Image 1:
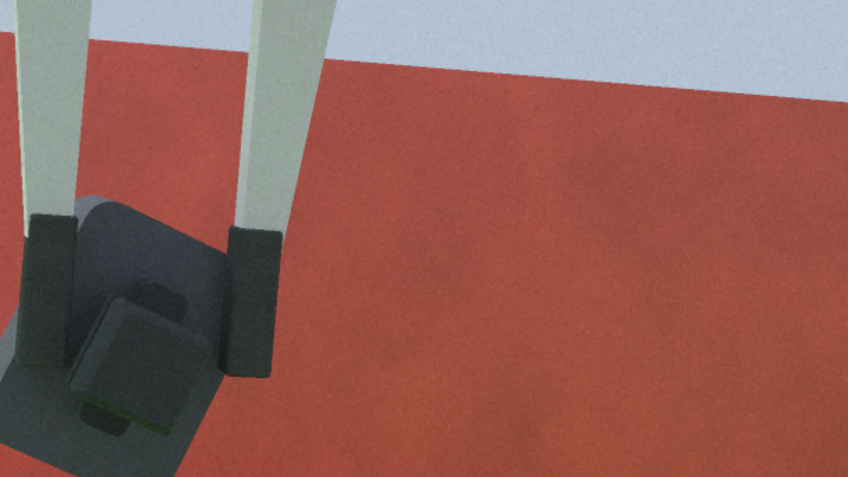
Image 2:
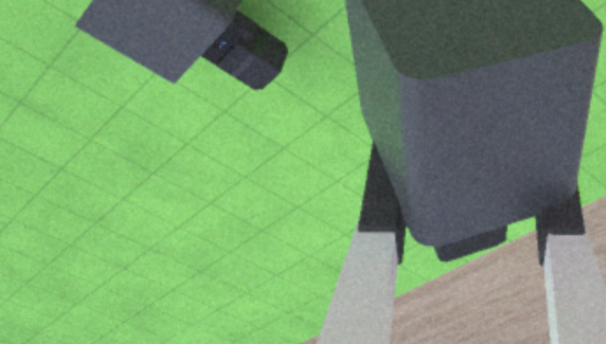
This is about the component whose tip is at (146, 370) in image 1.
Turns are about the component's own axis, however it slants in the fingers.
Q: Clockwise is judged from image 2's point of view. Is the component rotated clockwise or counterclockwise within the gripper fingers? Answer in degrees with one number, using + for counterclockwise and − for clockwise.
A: 22

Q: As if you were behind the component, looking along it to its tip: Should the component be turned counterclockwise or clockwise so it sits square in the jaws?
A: Clockwise

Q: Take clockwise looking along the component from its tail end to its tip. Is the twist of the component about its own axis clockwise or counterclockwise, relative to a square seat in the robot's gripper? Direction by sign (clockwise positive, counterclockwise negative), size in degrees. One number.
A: -22
